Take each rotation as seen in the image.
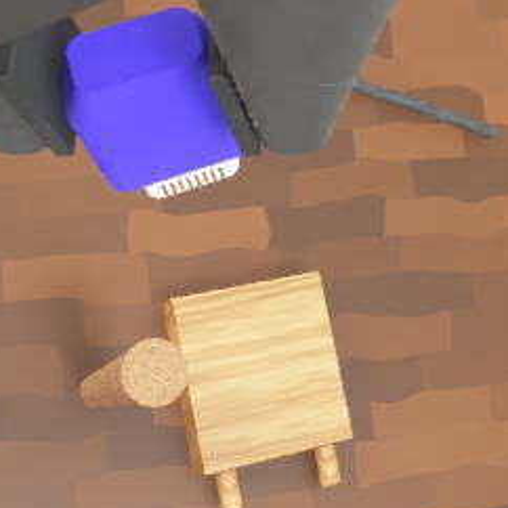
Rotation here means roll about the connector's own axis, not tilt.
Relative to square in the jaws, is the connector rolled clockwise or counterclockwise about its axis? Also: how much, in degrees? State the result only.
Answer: 19° counterclockwise

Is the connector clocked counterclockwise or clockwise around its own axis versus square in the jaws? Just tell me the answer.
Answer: counterclockwise
